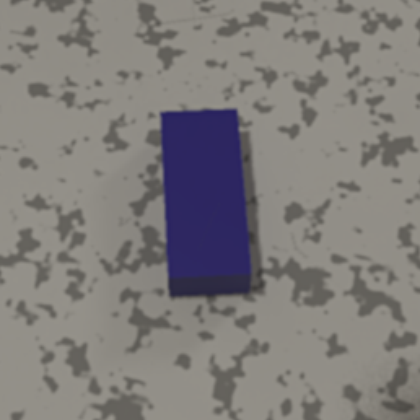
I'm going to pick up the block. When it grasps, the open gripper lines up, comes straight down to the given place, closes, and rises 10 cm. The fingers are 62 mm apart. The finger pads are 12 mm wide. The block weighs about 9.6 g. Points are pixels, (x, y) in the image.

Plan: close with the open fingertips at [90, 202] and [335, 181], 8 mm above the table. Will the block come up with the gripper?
Yes
